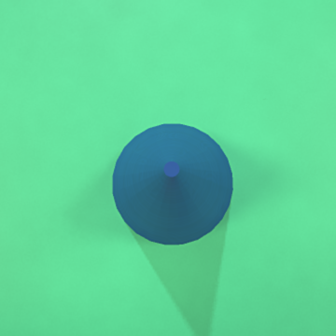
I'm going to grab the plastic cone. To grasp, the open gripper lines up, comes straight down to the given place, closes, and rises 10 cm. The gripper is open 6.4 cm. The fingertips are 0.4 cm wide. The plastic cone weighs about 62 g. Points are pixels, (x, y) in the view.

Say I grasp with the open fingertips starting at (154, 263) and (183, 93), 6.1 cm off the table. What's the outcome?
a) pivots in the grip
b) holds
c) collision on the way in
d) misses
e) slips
b
